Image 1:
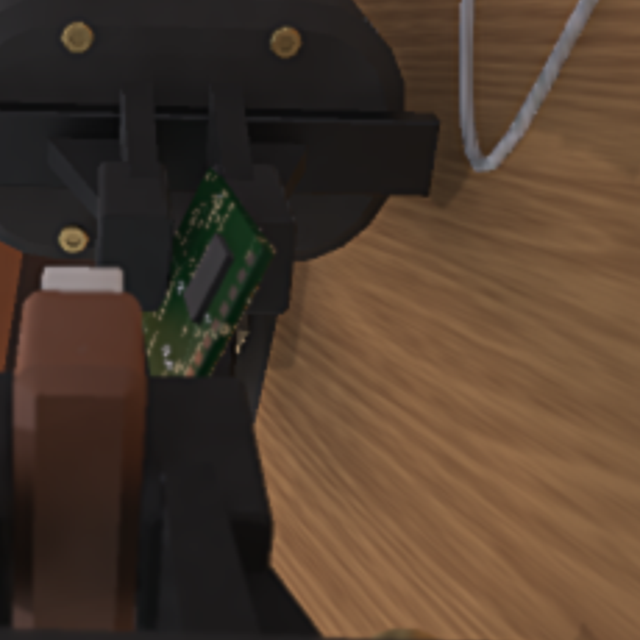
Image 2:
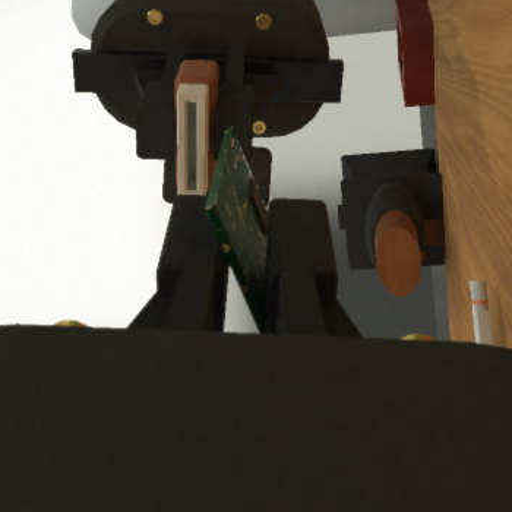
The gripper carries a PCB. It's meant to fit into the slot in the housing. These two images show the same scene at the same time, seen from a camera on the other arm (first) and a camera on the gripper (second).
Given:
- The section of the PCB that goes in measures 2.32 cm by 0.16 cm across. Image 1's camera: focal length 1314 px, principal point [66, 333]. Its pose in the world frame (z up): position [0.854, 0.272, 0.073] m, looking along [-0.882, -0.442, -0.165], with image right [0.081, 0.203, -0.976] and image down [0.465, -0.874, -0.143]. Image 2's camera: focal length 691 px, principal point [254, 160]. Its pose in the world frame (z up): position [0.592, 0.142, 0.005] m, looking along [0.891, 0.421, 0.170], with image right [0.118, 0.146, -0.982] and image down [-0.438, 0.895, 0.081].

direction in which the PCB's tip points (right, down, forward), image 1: [-0.01, 0.26, -0.97]
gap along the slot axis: 12 mm
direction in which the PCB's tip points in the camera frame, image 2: [0.01, -0.24, 0.97]
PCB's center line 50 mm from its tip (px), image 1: [183, 253]
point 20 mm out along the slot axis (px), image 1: [82, 312]
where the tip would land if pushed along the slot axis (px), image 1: [227, 404]
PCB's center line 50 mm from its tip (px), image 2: [242, 249]
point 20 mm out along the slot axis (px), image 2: [183, 185]
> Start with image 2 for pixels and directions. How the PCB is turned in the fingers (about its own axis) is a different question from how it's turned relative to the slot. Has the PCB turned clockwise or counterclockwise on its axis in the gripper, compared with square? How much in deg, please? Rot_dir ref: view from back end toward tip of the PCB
counterclockwise, 24°
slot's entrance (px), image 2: [191, 148]
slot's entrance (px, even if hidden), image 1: [79, 402]
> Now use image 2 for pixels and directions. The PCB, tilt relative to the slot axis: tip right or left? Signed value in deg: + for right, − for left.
1
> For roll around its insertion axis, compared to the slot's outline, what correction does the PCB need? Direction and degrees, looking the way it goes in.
Clockwise 24°
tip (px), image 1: [217, 347]
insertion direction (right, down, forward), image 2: [0.01, -0.43, 0.90]
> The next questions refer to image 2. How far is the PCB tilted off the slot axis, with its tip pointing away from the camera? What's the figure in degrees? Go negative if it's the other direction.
12
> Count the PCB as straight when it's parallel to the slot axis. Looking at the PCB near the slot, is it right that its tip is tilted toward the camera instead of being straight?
No
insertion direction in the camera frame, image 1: [-0.02, 0.45, -0.89]
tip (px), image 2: [247, 172]
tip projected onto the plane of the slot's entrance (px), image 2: [249, 151]
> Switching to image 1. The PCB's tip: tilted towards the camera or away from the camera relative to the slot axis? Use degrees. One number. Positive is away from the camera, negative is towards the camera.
-12
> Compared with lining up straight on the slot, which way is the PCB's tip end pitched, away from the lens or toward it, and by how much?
Toward the lens, 12°
